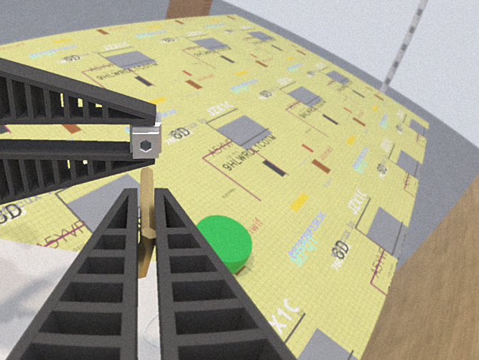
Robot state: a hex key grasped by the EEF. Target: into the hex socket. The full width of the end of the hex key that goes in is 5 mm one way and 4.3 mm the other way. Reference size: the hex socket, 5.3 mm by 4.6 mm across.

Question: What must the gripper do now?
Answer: Twist the hex key 12° anticlockwise, as seen from its tail end. Then push it straight in.
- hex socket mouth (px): [145, 146]
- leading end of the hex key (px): [146, 171]
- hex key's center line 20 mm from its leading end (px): [147, 201]
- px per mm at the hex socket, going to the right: 2.3
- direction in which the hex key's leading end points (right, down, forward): [-0.04, -0.45, 0.89]
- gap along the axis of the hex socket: 22.0 mm
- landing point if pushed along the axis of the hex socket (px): [146, 147]
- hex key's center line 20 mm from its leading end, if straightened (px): [147, 201]
